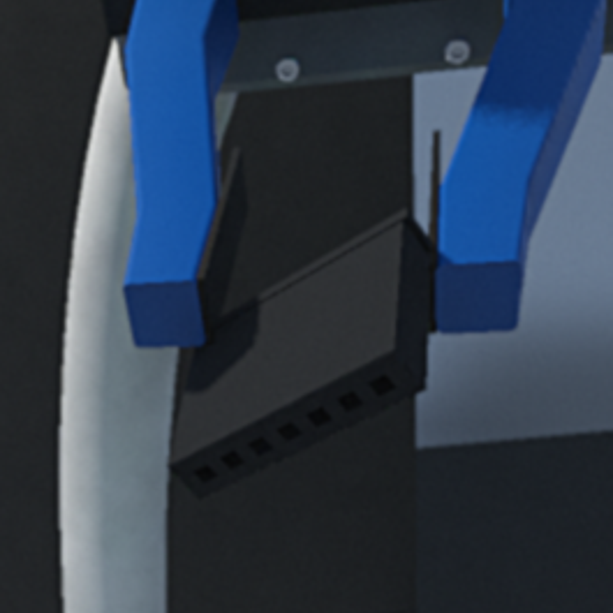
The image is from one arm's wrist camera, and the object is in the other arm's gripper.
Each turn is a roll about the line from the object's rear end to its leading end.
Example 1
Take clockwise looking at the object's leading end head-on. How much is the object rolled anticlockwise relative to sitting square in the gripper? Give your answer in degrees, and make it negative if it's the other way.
30.1
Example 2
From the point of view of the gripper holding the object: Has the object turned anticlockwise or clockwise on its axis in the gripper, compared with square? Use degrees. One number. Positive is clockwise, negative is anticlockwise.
30.1
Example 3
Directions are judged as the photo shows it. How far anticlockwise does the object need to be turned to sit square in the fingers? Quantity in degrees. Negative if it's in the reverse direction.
-30.1
